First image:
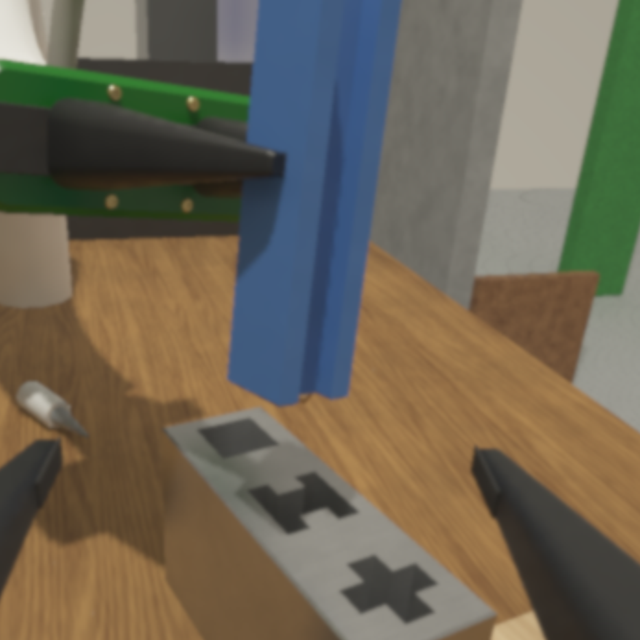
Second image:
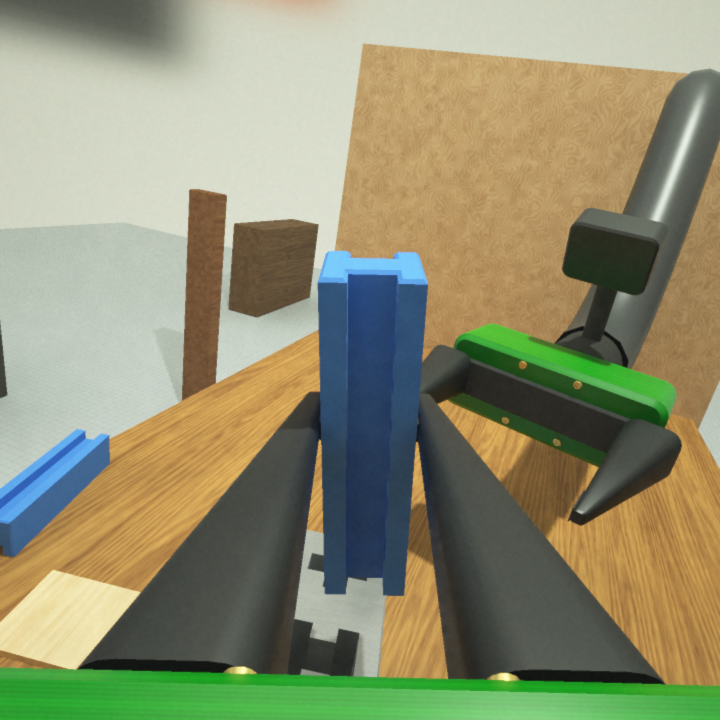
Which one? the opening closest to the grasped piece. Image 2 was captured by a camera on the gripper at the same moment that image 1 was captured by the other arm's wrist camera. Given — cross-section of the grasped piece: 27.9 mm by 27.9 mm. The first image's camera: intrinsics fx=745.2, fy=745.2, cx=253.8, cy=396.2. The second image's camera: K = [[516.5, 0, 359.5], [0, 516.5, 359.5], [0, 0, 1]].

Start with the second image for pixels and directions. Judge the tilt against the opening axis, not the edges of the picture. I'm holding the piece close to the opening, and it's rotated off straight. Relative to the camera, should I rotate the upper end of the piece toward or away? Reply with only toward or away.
away
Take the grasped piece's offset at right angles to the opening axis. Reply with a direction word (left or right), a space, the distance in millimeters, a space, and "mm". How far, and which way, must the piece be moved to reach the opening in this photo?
left 10.9 mm
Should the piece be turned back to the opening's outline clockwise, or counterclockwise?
clockwise
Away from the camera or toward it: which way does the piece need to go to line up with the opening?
toward
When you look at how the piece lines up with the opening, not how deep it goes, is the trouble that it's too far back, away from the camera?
Yes
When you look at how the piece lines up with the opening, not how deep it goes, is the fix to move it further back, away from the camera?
No
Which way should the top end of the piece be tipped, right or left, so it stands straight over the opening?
It should be tipped right.
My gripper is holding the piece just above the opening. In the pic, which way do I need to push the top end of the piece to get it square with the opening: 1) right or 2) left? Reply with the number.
1
